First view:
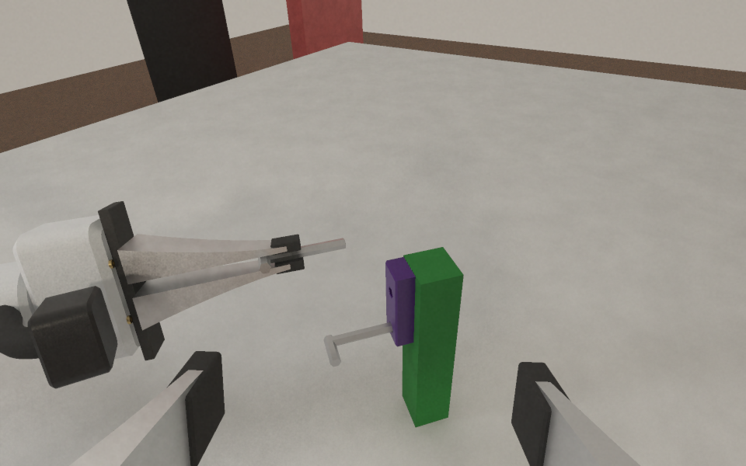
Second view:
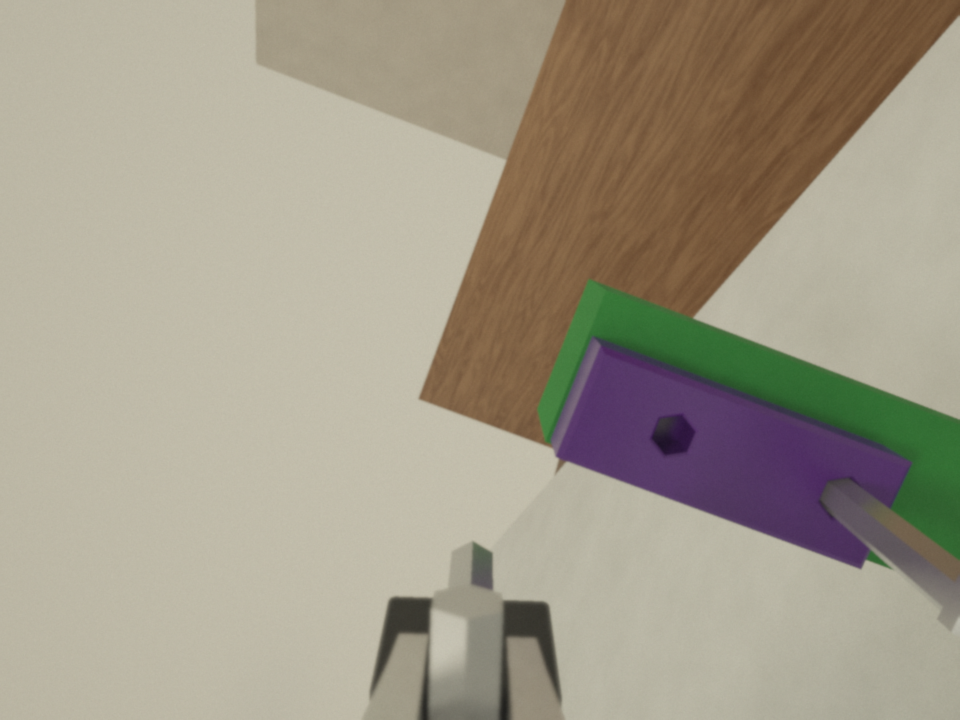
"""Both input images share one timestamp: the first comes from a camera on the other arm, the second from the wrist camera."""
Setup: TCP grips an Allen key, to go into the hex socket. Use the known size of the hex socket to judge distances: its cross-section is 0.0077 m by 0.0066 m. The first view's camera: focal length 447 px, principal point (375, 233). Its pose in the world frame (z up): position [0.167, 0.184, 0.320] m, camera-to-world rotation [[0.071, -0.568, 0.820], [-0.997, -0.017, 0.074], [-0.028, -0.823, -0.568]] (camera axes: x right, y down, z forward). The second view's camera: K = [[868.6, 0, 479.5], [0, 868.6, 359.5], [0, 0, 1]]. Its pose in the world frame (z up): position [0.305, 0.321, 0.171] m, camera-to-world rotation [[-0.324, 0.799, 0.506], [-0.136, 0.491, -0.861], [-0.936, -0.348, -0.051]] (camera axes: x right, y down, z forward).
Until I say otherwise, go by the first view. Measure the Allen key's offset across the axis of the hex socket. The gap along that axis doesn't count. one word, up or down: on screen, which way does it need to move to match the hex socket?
down
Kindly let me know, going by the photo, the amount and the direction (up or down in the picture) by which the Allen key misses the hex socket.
Up, 36.7 mm
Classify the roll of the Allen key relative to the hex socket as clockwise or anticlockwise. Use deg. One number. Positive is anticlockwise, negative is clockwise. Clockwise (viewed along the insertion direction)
+19
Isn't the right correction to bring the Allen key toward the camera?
Yes
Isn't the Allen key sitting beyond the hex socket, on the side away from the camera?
Yes
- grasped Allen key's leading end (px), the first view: (344, 243)
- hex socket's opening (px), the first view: (390, 292)
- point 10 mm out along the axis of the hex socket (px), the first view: (375, 295)
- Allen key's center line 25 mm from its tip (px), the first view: (305, 250)
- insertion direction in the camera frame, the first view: [0.96, -0.19, 0.23]
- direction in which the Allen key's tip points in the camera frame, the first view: [0.96, -0.19, 0.23]
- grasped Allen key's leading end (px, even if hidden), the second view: (471, 561)
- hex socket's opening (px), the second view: (674, 435)
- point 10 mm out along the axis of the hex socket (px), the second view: (687, 451)
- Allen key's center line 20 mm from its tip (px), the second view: (469, 625)
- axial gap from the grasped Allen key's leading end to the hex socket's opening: 22.0 mm
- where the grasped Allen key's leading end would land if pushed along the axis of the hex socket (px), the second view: (474, 511)
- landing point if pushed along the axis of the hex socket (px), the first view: (377, 236)
